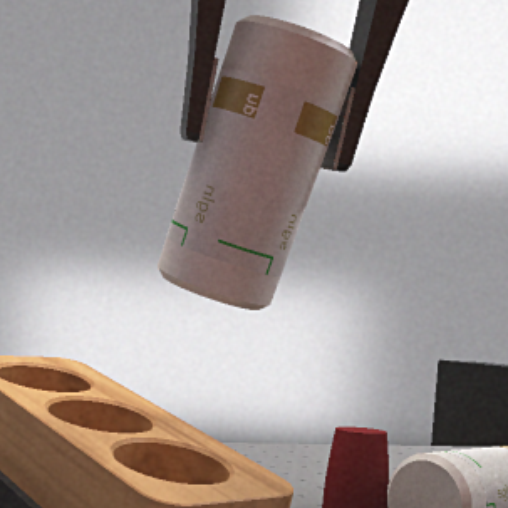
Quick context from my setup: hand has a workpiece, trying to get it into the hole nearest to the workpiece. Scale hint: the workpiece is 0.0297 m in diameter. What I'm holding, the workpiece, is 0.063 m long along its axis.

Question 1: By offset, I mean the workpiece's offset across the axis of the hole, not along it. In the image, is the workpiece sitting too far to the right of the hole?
Yes

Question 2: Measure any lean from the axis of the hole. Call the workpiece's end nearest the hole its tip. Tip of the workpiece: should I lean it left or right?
Right.

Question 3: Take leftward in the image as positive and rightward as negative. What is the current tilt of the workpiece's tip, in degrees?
7°

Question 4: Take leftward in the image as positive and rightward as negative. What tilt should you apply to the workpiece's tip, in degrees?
-7°
